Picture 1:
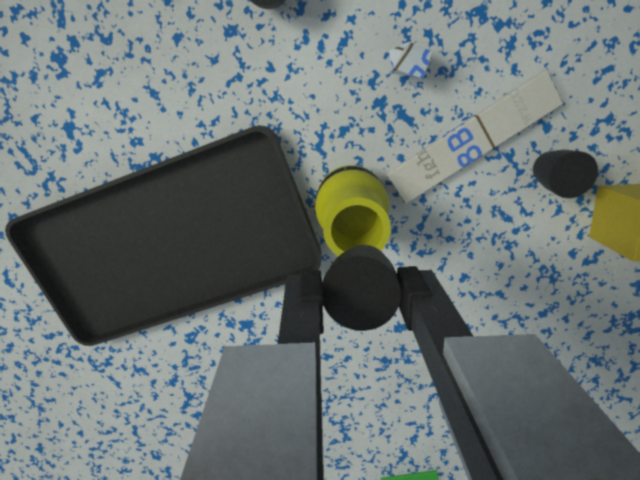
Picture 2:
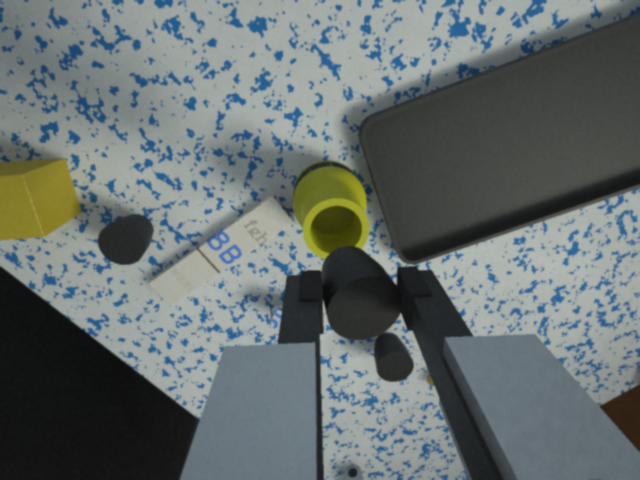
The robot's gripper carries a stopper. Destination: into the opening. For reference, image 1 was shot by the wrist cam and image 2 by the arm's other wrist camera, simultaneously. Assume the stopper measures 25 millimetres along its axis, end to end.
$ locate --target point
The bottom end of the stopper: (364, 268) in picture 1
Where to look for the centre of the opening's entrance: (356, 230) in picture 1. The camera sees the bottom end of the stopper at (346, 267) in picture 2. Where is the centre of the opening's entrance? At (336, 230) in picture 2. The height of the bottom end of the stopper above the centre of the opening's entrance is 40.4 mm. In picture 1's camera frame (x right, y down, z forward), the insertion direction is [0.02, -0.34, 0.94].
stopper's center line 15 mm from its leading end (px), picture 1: (361, 283)
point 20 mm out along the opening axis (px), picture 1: (360, 245)
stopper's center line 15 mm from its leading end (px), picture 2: (357, 291)
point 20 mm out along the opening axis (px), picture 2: (340, 248)
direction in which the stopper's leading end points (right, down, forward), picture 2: [-0.19, -0.46, 0.87]
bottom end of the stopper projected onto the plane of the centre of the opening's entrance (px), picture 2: (336, 228)
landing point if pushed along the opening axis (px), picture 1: (357, 232)
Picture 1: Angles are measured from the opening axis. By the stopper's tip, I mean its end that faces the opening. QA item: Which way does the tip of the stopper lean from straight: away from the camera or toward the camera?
The tip leans 7° away from the camera.
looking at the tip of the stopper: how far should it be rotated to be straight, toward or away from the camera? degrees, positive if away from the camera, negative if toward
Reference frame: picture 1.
-7°
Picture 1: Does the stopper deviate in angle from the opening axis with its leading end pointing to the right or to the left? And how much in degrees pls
7 degrees right
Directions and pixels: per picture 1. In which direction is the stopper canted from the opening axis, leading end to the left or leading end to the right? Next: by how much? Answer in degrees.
7 degrees right
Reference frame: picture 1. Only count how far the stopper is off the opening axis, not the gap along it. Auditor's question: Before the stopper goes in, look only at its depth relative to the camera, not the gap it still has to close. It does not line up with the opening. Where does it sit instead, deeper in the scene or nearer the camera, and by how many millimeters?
Deeper in the scene, 1.2 mm
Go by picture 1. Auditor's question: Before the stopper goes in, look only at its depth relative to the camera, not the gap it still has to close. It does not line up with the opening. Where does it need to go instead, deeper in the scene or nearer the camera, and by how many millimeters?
Nearer the camera, 1.2 mm
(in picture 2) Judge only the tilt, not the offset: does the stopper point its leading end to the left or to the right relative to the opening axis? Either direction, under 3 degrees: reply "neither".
left
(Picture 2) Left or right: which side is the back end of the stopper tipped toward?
Right
